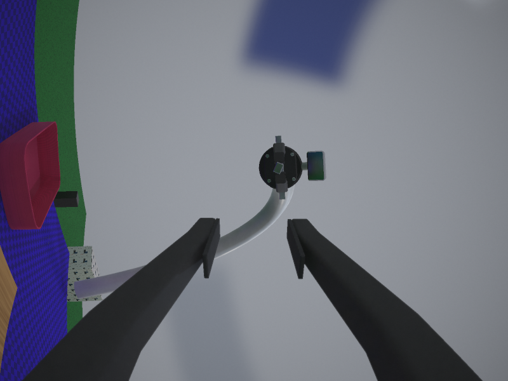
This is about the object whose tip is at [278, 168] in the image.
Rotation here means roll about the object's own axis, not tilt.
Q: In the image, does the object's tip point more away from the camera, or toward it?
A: toward
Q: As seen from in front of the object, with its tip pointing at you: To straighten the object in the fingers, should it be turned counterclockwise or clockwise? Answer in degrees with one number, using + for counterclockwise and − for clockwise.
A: 27
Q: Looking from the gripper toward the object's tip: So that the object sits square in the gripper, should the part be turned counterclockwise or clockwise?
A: clockwise
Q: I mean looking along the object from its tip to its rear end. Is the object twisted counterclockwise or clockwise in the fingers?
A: clockwise
